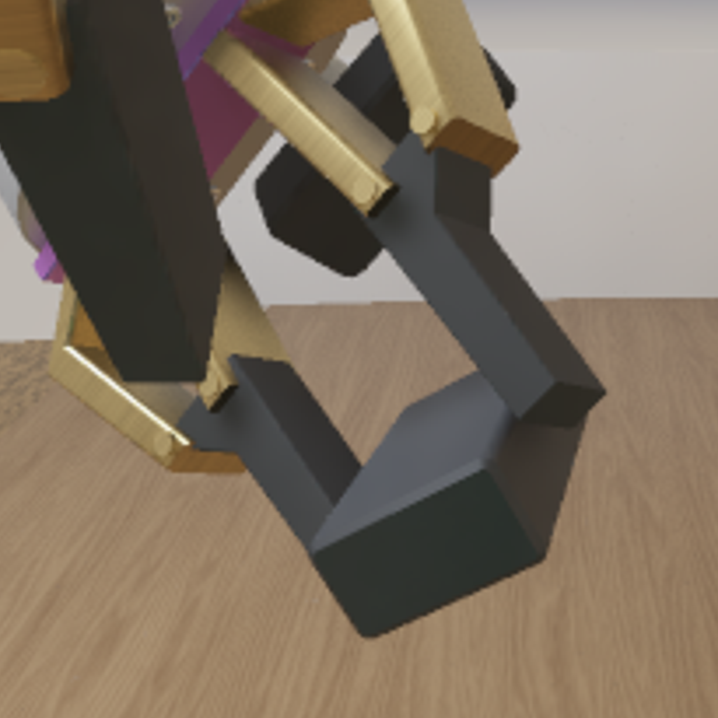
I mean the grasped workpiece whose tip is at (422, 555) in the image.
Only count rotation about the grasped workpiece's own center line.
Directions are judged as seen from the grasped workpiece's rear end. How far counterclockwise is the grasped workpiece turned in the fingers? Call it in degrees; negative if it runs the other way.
+19
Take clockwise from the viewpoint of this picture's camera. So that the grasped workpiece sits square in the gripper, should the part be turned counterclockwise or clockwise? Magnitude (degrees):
Counterclockwise, 19°
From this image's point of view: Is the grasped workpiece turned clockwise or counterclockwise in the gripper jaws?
Clockwise
